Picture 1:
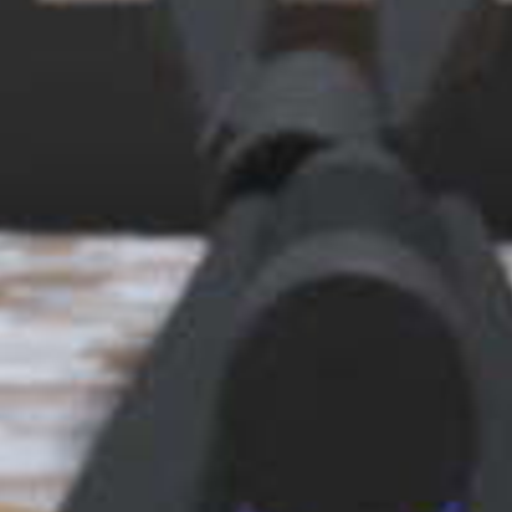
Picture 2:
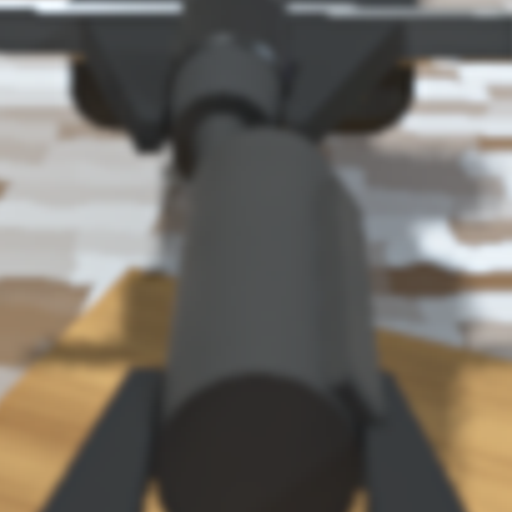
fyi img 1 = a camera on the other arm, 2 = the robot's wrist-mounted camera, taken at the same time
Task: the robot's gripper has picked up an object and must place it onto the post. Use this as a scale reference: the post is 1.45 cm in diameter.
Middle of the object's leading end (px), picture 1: (295, 223)
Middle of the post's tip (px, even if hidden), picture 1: (352, 199)
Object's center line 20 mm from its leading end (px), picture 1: (303, 176)
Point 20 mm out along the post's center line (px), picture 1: (352, 154)
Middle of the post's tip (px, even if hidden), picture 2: (219, 177)
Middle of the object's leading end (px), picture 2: (265, 201)
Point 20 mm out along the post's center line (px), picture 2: (210, 266)
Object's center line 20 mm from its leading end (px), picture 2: (262, 293)
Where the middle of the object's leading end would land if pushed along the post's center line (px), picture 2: (265, 197)
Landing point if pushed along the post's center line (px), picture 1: (295, 225)
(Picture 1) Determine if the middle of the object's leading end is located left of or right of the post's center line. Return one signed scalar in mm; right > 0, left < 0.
-5.4
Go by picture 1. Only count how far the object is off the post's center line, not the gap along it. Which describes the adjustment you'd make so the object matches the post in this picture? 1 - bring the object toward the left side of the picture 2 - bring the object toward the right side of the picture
2
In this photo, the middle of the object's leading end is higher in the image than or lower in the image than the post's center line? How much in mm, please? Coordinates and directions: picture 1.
2.3 mm lower
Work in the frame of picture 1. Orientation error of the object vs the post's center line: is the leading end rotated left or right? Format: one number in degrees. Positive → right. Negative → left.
0
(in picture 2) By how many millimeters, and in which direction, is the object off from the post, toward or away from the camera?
2.1 mm away from the camera
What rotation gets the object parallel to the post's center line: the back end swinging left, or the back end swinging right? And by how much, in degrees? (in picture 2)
0°
